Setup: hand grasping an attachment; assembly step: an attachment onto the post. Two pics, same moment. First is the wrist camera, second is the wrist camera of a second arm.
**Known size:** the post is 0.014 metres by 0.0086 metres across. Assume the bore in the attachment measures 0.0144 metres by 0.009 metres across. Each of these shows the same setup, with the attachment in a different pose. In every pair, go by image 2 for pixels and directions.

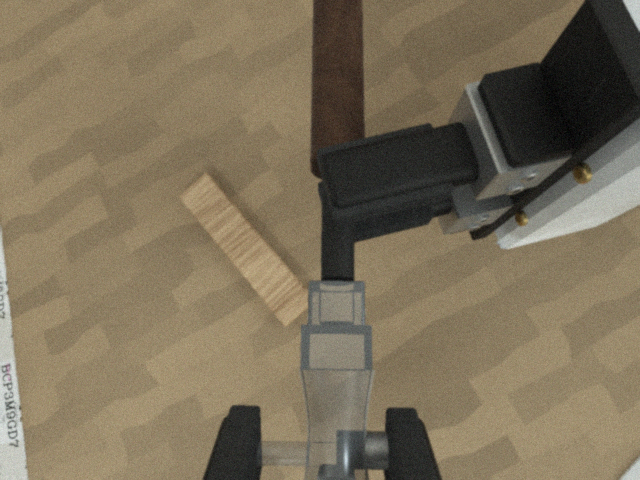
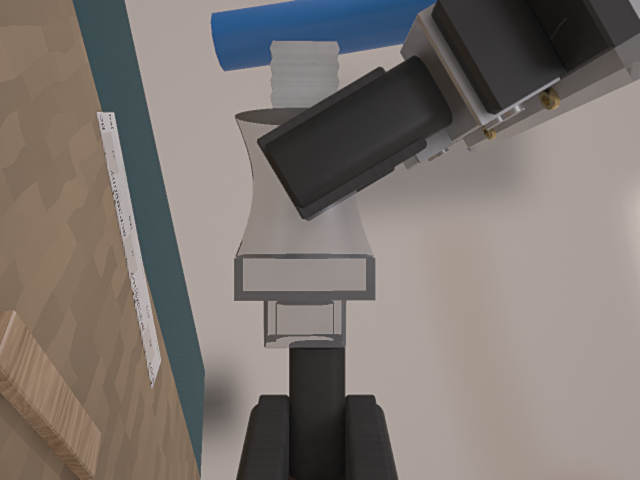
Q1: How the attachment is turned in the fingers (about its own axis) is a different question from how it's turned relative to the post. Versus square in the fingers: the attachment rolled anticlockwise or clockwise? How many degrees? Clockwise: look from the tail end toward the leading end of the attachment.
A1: 2 degrees anticlockwise

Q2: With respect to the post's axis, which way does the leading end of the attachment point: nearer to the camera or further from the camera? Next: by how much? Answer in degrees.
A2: 0 degrees

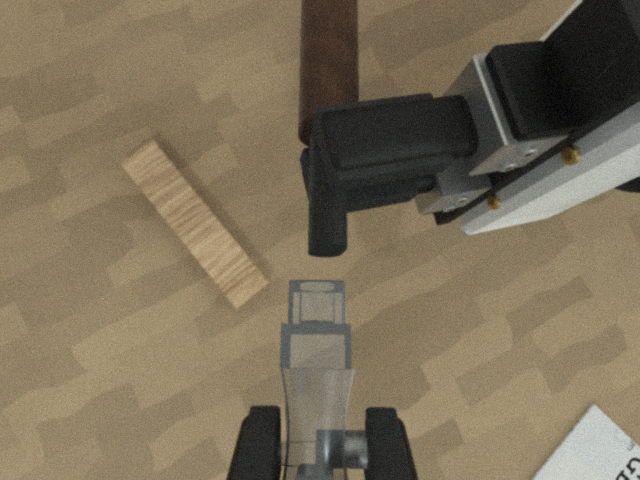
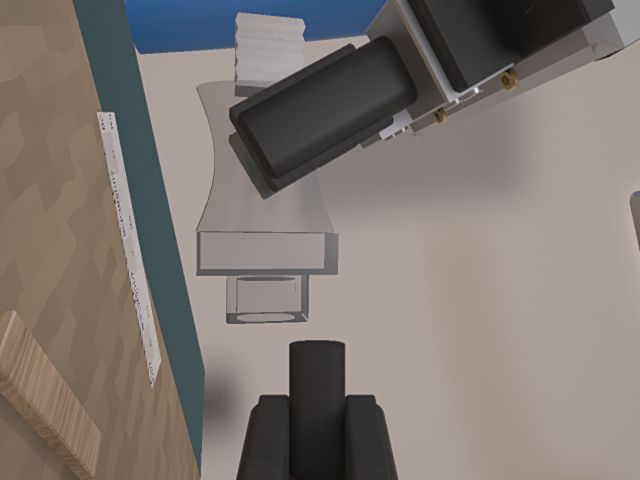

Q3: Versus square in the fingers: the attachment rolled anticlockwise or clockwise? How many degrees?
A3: 0 degrees

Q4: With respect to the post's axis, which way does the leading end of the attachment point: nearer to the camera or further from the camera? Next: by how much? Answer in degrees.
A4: 0 degrees

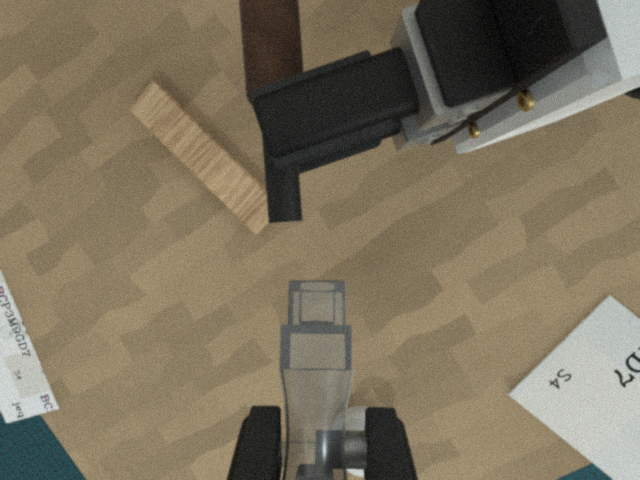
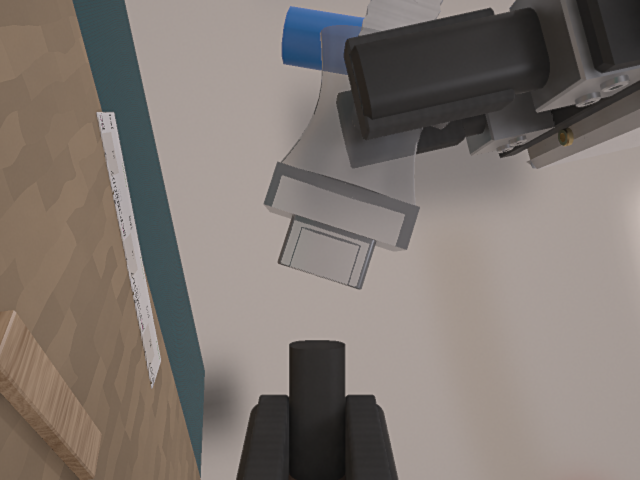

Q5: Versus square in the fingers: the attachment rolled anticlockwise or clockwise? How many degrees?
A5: 0 degrees

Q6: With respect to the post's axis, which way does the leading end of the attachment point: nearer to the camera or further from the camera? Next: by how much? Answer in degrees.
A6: 5 degrees nearer

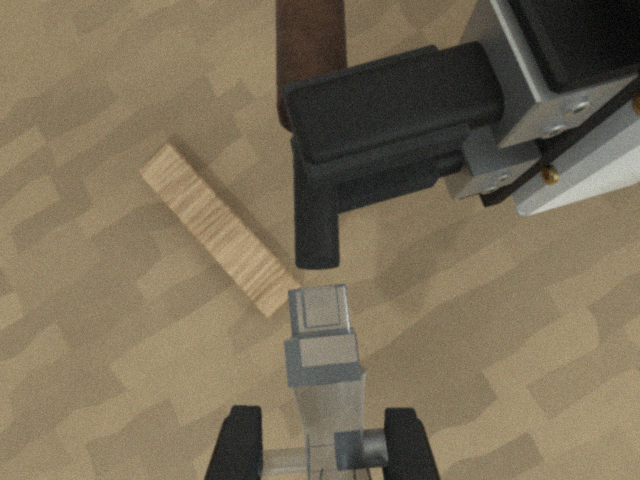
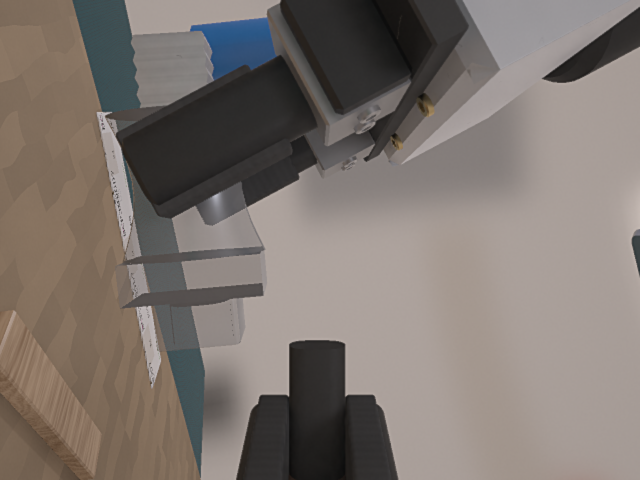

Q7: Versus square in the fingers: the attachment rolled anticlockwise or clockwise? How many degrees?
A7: 3 degrees anticlockwise

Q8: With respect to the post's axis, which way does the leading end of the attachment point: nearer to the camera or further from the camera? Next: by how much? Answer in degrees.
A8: 4 degrees further

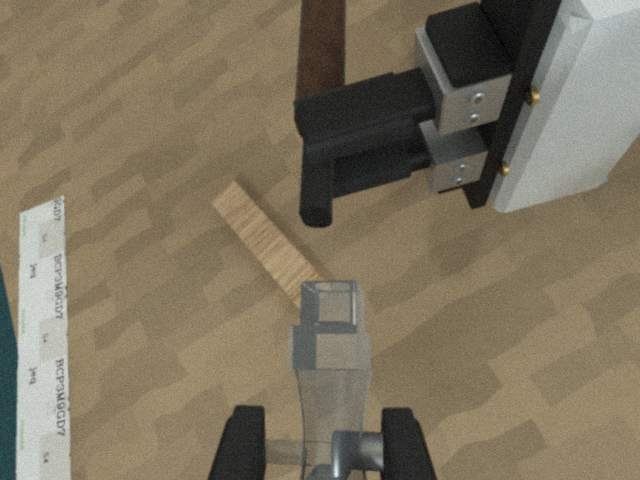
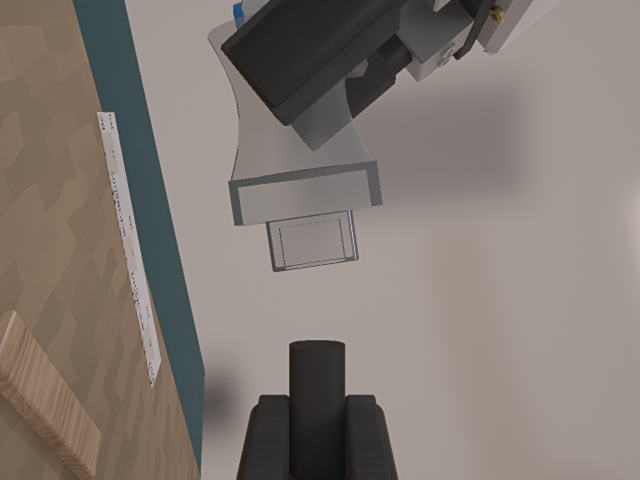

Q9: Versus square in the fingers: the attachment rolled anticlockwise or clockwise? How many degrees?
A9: 11 degrees anticlockwise

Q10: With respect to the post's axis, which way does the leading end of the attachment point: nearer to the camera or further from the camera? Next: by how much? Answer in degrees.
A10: 0 degrees
